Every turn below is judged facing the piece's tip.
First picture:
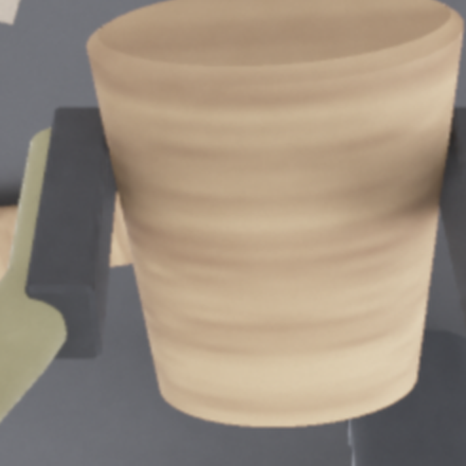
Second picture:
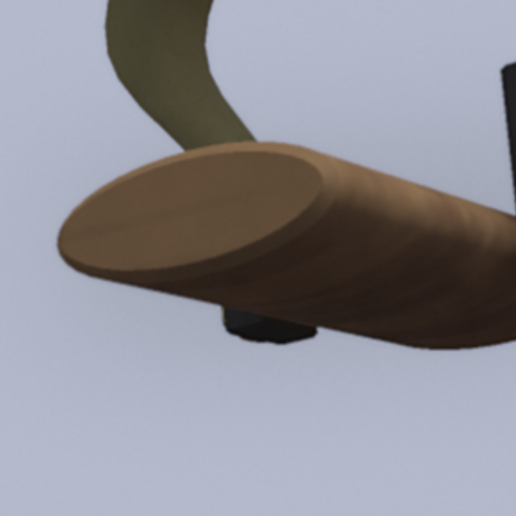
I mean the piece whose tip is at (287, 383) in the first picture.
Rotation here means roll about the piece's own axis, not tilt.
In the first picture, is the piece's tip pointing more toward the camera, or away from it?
away

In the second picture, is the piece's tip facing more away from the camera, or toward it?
toward

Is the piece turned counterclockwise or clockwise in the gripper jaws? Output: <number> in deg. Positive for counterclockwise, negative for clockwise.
-1

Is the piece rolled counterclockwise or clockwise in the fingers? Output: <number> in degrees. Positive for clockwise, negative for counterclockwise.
1
